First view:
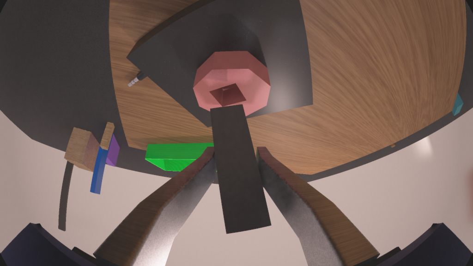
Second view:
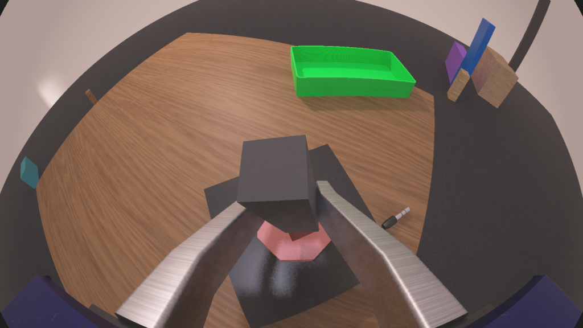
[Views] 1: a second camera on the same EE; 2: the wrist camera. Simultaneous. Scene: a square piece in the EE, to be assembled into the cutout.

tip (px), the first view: [227, 116]
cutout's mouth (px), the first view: [228, 95]
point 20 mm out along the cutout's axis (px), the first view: [227, 112]
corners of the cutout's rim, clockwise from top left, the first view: [209, 91], [235, 83], [246, 100], [222, 106]
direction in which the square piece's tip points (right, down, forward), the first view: [-0.17, -0.84, 0.52]
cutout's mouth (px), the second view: [299, 222]
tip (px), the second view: [301, 216]
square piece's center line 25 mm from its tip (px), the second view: [297, 209]
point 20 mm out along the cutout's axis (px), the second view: [300, 216]
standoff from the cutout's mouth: 25 mm
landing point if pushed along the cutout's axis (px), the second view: [300, 223]
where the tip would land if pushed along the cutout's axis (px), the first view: [227, 95]
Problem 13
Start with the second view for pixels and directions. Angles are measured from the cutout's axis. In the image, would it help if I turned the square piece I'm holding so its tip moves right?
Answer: No
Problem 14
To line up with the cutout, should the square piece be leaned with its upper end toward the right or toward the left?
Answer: Its upper end should be leaned toward the right.
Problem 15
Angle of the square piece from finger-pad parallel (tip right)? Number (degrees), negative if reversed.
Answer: 10
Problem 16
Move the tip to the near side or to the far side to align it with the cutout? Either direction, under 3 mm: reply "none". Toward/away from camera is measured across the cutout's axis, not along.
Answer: none
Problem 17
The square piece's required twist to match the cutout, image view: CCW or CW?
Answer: CCW
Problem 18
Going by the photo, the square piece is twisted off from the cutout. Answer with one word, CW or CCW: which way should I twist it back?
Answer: CCW
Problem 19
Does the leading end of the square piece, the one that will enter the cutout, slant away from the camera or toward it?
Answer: away
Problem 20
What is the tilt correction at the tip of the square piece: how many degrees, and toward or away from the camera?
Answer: 7° toward the camera
